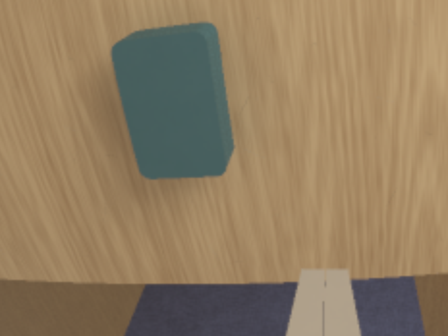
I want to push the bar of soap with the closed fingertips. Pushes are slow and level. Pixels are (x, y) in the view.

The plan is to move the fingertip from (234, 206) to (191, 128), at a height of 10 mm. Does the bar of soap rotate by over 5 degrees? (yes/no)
no
